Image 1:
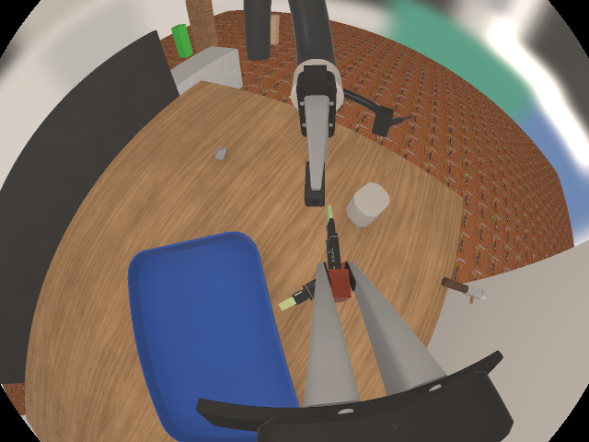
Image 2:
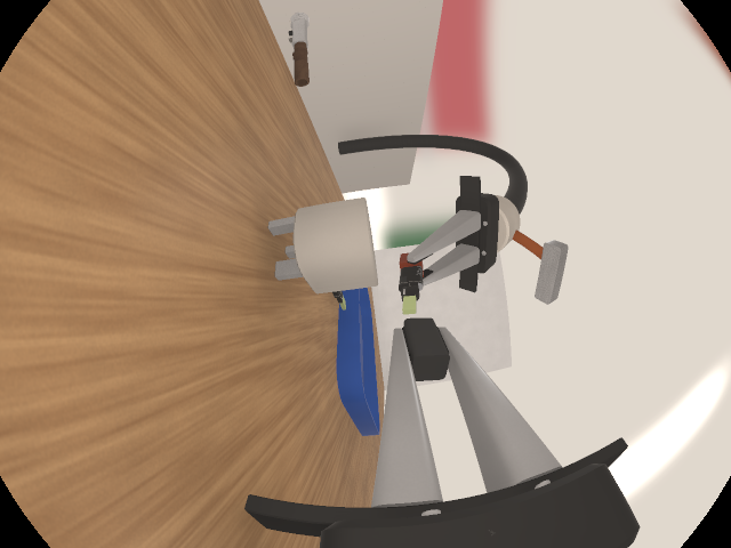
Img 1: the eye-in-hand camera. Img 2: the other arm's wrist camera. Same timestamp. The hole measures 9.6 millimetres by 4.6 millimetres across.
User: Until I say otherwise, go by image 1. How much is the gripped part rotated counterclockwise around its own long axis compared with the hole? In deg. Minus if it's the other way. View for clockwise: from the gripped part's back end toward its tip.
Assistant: -12

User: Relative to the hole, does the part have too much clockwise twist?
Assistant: Yes.

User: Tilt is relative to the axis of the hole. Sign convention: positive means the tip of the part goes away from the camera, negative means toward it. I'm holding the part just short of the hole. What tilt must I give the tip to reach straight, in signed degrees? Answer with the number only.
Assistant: -10

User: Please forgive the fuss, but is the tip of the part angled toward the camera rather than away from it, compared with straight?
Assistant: No

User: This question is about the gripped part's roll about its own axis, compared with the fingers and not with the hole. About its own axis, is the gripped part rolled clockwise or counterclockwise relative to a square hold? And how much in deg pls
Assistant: Clockwise, 5°

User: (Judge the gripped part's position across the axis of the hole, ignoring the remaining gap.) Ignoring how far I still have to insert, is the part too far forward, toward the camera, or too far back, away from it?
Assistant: It's too far back.

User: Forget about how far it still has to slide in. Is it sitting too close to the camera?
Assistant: No

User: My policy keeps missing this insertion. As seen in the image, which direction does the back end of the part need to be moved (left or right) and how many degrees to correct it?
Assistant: Left, 6 degrees

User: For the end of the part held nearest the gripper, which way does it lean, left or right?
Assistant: right
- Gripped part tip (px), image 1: [328, 207]
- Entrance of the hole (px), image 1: [314, 202]
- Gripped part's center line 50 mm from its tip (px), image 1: [333, 259]
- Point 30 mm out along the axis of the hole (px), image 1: [313, 235]
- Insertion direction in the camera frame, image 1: [0.07, -0.93, 0.37]
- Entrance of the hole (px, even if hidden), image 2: [417, 329]
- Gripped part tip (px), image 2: [409, 312]
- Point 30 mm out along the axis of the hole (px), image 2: [410, 307]
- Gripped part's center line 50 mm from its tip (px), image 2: [411, 276]
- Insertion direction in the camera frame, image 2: [0.00, 0.35, -0.94]
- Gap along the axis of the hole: 1 mm
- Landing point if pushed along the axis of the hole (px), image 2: [409, 313]
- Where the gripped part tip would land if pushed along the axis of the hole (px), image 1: [328, 205]
